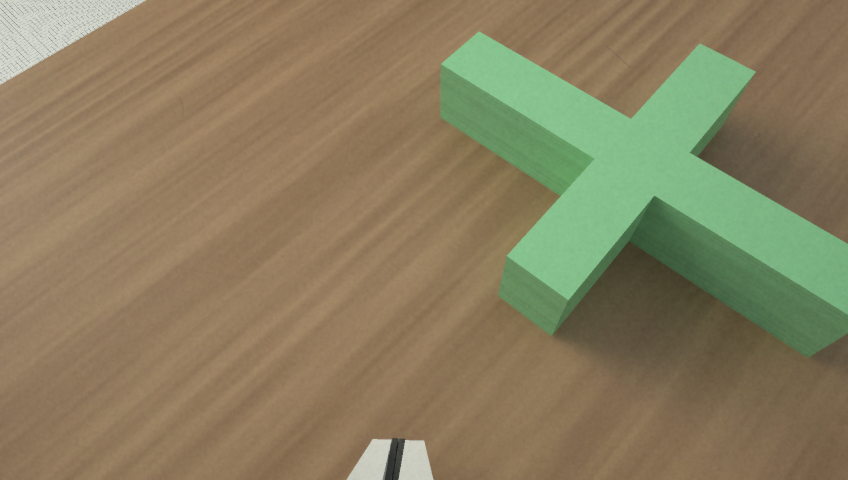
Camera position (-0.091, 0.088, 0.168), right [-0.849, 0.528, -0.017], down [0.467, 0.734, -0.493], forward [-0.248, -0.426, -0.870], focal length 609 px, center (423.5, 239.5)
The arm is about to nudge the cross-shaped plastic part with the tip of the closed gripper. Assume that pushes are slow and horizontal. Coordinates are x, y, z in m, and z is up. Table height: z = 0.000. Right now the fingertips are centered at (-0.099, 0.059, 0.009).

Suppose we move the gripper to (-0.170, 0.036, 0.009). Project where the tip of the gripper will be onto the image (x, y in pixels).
(566, 253)

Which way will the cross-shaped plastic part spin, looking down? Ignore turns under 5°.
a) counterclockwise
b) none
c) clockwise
b
